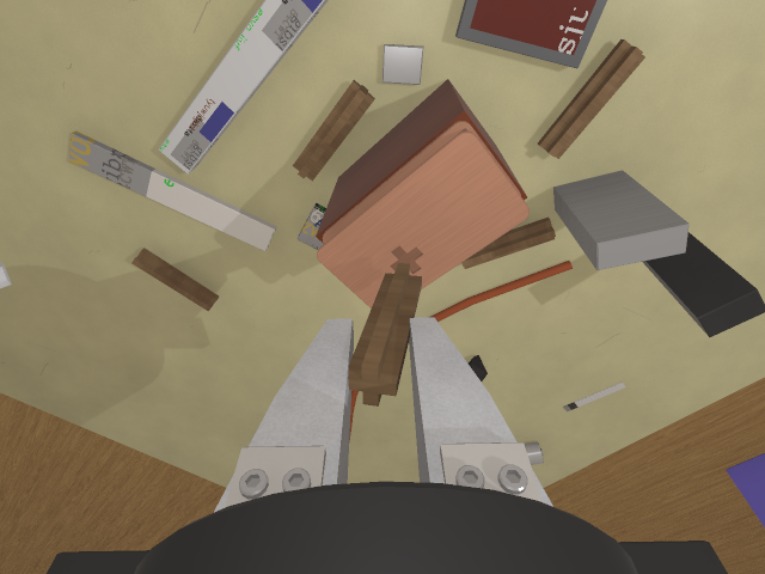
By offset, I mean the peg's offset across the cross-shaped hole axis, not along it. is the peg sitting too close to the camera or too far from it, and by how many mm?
too close to the camera, 1 mm
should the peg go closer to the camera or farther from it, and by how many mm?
farther from the camera, 1 mm
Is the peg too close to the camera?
Yes.
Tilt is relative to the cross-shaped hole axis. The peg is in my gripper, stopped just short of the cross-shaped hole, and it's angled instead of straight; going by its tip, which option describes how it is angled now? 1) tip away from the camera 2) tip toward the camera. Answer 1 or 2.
1
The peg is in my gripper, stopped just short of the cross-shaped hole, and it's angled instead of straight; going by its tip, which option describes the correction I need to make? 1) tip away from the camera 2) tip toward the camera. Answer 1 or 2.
2
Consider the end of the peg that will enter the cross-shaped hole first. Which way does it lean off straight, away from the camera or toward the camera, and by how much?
Away from the camera, 4°
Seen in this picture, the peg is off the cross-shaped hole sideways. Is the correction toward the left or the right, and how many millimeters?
Toward the right, 1 mm
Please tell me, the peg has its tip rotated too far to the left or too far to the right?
Too far to the right.
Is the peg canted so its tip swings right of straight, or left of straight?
Right
